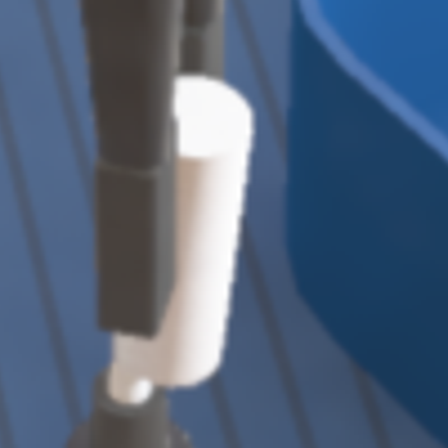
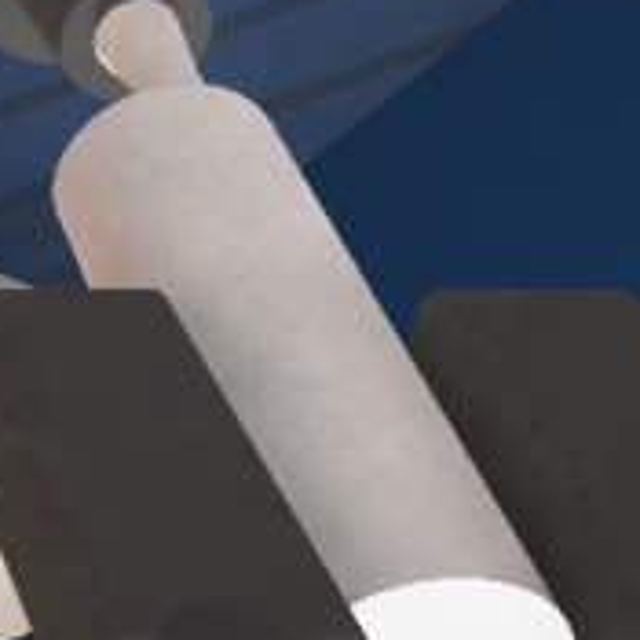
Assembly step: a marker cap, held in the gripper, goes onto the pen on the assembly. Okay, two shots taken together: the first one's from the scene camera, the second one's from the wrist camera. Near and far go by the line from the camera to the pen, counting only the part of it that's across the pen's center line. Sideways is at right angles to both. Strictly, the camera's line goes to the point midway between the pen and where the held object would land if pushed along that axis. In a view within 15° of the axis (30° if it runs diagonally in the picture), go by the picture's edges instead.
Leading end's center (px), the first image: (166, 347)
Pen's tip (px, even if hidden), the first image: (129, 344)
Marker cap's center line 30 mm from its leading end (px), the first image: (189, 168)
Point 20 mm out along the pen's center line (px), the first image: (128, 221)
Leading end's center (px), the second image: (163, 171)
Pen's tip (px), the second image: (177, 95)
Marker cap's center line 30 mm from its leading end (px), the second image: (351, 543)
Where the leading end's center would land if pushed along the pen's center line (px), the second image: (159, 165)
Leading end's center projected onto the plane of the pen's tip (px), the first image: (166, 351)

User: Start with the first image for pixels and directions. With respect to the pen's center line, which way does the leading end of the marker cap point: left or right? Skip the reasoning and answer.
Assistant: Left

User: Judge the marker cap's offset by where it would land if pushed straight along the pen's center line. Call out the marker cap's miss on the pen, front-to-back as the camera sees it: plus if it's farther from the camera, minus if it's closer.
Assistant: -1.2 mm

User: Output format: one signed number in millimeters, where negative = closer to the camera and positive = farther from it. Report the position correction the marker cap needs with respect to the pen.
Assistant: 1.2
